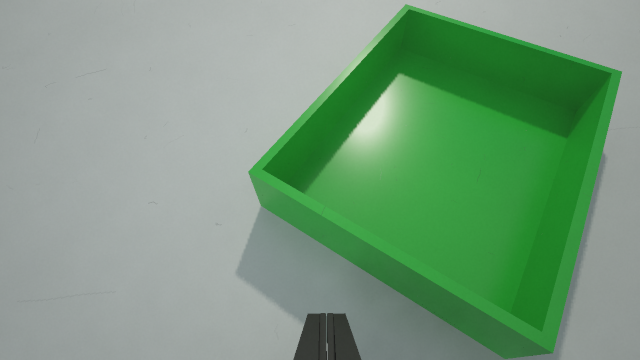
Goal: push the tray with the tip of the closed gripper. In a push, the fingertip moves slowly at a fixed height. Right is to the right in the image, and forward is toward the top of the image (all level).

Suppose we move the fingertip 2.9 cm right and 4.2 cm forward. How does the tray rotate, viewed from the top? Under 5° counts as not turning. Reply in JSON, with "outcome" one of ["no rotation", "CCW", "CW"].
{"outcome": "no rotation"}
